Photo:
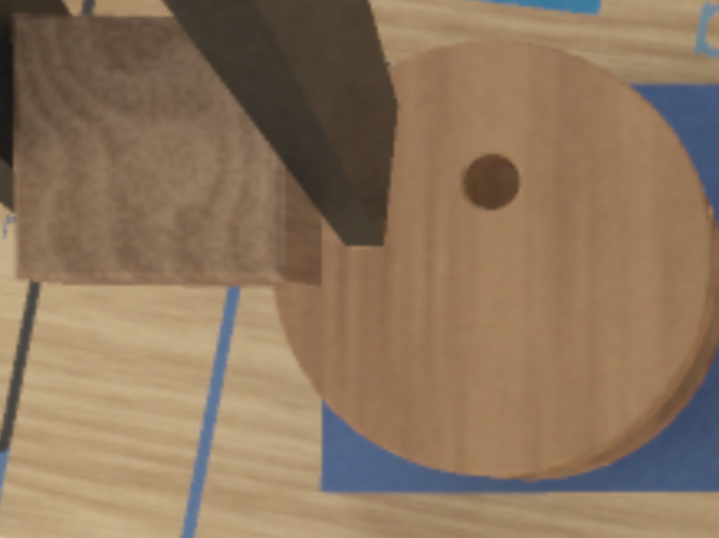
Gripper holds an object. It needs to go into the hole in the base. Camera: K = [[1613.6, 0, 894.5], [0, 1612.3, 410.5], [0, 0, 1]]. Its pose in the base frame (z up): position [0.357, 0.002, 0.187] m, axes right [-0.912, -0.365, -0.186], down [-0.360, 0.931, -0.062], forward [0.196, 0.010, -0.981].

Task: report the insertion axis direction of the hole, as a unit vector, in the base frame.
[0.20, 0.08, -0.98]
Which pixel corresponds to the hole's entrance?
[491, 181]
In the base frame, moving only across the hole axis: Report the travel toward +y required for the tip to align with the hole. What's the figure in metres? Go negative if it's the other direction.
-0.0097
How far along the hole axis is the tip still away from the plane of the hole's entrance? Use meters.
0.0105 m
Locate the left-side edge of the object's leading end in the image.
[333, 221]
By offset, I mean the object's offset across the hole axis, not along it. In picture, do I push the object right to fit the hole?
Yes
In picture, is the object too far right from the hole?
No
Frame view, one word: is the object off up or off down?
down
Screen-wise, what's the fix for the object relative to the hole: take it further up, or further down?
Take it further up on the screen.
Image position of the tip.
[361, 221]
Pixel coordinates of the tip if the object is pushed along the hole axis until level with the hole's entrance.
[390, 239]
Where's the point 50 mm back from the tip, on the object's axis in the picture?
[178, 158]
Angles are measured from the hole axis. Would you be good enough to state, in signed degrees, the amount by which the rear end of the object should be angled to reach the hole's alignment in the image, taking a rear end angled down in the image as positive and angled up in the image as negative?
-5.3°
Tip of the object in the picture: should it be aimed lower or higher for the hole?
lower
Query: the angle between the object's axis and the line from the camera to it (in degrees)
14.5°
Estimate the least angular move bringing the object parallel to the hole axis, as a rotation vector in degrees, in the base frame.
[4, 4, 1]
